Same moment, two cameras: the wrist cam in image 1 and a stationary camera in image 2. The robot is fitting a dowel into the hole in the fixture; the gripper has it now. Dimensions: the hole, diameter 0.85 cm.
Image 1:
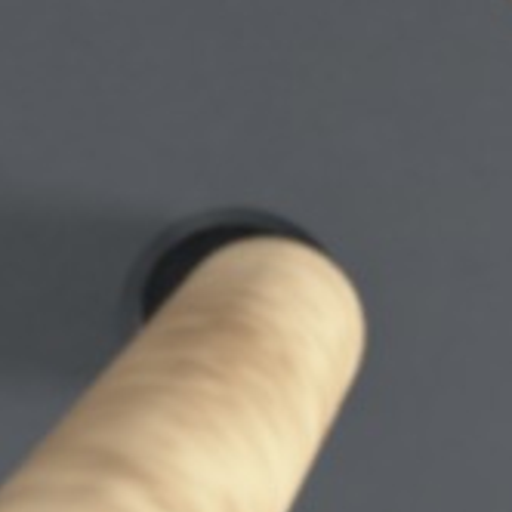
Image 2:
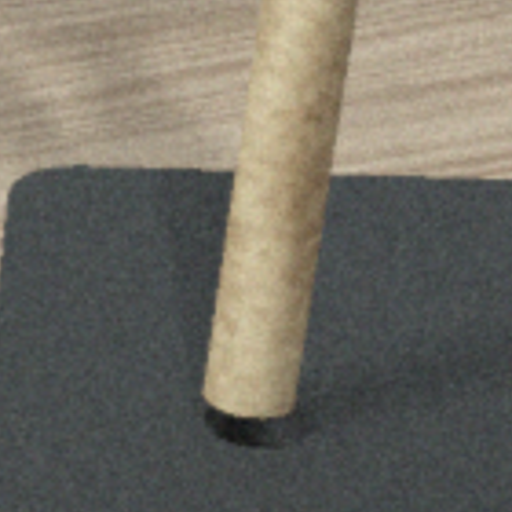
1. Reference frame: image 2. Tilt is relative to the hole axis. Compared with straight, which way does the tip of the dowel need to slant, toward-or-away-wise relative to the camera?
Away from the camera
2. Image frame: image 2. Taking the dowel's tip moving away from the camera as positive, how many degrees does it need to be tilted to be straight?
4°
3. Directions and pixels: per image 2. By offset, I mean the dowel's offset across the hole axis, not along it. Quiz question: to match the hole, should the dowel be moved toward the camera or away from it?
Away from it
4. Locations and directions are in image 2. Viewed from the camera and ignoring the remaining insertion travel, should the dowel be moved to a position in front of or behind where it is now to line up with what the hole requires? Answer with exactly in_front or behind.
behind
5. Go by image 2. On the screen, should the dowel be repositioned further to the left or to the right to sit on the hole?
It should be repositioned further to the right.
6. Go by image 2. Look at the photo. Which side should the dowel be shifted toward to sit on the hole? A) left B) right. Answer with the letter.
B
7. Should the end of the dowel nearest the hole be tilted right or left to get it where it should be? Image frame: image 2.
right
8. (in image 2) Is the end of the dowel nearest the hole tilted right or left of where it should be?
left
